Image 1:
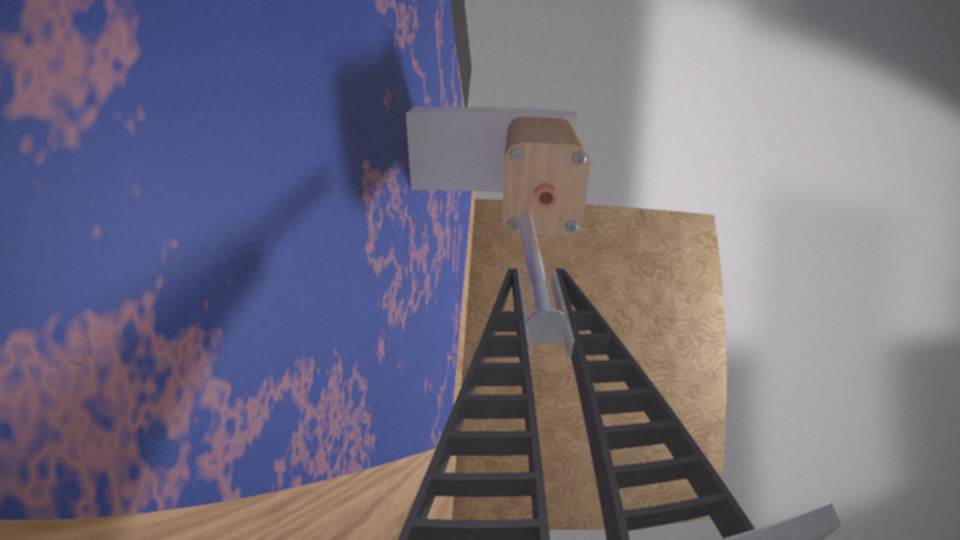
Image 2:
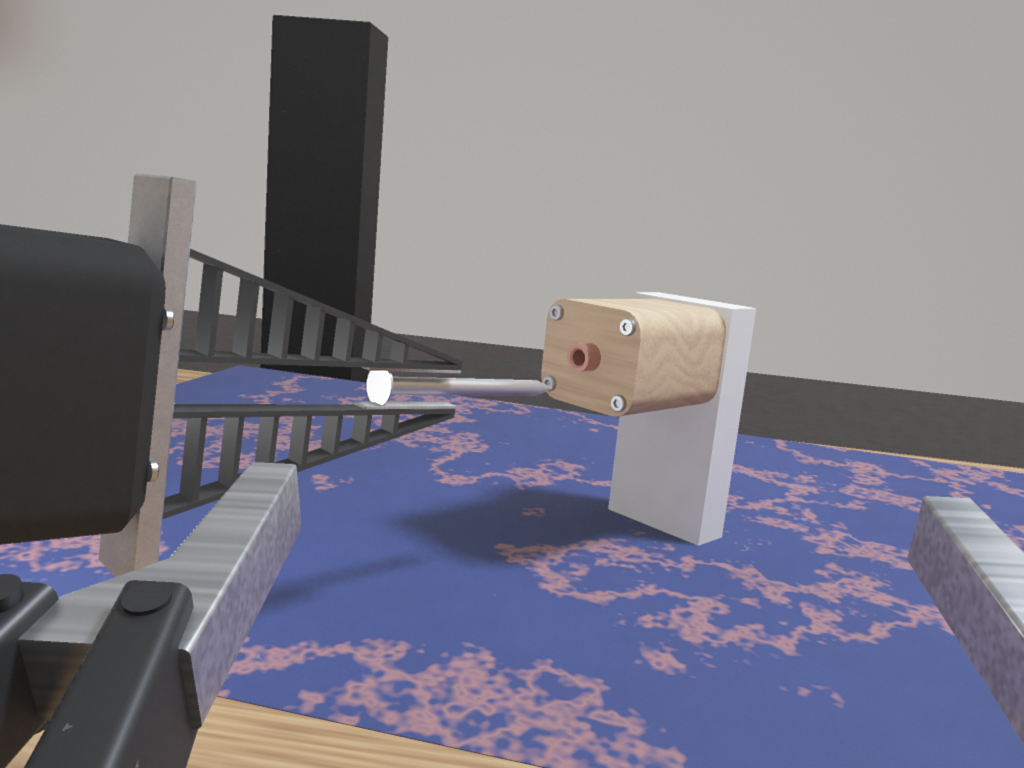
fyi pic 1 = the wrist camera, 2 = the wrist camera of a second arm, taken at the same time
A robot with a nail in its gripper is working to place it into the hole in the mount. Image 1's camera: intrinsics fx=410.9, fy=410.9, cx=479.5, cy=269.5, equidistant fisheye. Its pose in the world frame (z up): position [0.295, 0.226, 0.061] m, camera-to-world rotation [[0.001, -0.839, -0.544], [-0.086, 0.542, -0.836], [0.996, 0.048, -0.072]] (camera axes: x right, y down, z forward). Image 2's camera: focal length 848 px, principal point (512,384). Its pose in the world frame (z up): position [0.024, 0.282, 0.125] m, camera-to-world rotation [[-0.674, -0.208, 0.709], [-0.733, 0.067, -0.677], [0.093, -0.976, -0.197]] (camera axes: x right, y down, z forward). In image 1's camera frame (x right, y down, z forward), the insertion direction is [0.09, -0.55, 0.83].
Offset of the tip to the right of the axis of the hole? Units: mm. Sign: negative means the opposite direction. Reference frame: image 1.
-10
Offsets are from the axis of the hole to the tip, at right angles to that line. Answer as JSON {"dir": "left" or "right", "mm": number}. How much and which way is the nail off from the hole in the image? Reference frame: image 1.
{"dir": "left", "mm": 10}
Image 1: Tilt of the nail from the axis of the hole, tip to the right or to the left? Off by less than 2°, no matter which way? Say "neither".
left
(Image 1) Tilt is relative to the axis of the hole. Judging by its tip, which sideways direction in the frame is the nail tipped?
Left
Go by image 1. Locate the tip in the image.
(522,209)
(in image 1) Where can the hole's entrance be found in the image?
(545,199)
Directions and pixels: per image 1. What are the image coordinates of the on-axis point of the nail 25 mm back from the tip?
(529,238)
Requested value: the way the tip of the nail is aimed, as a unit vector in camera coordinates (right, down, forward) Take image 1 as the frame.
[0.00, -0.55, 0.84]
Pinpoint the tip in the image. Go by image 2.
(551,388)
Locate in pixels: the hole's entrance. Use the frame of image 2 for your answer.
(577,357)
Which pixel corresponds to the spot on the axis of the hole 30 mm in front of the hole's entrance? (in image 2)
(517,362)
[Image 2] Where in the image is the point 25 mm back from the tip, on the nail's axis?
(499,387)
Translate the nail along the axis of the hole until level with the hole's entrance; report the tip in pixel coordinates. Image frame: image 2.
(574,385)
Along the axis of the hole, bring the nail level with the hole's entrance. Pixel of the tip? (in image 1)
(522,197)
